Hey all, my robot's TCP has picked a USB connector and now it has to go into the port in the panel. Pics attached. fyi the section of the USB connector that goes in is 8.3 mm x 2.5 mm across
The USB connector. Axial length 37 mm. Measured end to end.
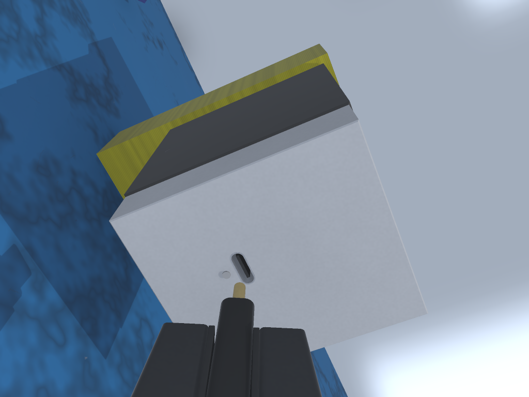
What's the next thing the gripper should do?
Turn the USB connector 27° counterclockwise, as seen from its back end. Then guide it straight in.
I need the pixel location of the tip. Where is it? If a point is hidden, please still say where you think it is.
x=239, y=297
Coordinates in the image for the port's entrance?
x=242, y=268
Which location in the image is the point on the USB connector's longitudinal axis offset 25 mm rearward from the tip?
x=230, y=385
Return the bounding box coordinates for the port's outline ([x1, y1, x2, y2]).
[231, 253, 253, 283]
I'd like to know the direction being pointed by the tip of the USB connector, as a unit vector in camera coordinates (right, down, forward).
[0.01, -0.40, 0.91]
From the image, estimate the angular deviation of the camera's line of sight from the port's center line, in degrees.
32°
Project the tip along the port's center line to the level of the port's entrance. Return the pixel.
x=242, y=268
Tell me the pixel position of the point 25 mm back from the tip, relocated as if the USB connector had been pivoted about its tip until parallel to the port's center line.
x=230, y=385
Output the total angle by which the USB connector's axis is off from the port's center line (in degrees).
0°
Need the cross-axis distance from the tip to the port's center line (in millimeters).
0.1 mm
